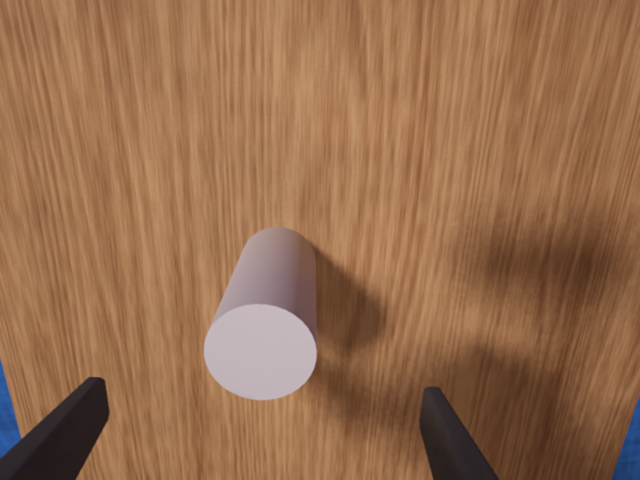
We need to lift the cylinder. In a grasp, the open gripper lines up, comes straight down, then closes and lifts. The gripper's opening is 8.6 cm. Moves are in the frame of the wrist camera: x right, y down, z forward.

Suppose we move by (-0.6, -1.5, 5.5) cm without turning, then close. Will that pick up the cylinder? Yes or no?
Yes

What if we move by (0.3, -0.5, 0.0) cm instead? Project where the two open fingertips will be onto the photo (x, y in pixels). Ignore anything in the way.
(118, 380) and (432, 389)

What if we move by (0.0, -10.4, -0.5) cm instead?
(97, 3) and (425, 20)

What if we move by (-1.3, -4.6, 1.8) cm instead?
(92, 229) and (366, 239)

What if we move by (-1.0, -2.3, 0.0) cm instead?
(69, 310) and (383, 320)
